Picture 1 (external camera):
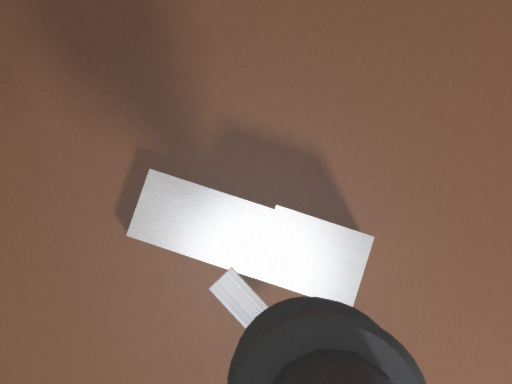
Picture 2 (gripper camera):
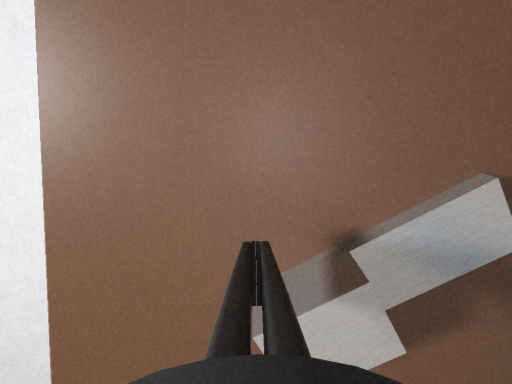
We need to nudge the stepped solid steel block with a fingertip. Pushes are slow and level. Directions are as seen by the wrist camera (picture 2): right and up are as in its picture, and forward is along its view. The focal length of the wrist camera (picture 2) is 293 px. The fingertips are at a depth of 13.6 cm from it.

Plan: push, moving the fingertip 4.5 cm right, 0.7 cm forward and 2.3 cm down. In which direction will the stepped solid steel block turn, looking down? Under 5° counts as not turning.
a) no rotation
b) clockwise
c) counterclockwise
a
